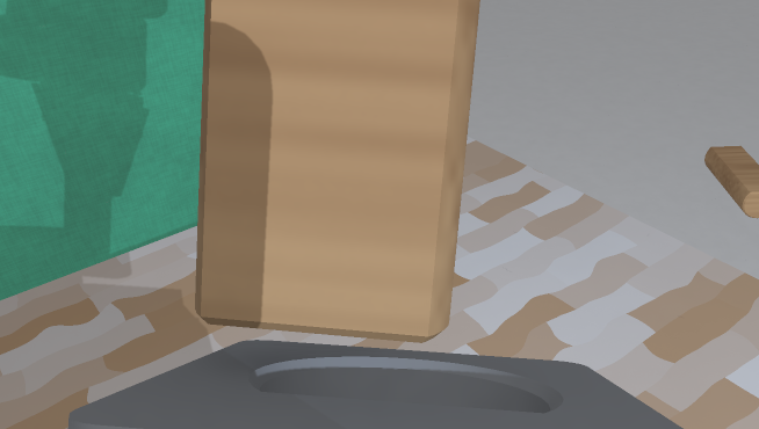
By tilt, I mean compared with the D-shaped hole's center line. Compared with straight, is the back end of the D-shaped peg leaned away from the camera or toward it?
Toward the camera
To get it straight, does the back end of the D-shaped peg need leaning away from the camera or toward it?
Away from the camera
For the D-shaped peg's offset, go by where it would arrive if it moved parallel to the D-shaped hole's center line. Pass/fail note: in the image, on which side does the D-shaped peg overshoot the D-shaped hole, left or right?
Left
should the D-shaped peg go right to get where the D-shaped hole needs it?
yes
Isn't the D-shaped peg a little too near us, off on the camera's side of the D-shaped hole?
No
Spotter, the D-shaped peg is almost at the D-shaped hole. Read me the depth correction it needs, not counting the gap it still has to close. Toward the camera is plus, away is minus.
+6.6 mm
